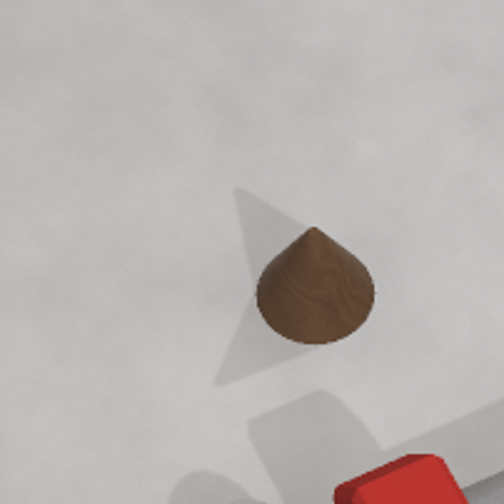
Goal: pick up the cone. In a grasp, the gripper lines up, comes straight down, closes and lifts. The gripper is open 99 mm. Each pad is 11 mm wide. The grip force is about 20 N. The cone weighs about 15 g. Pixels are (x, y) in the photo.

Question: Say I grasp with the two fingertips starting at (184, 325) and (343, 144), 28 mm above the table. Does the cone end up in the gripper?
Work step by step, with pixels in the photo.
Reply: Way in: clear.
Between the pads: nothing. They close 6 mm to the side of it.
Answer: No
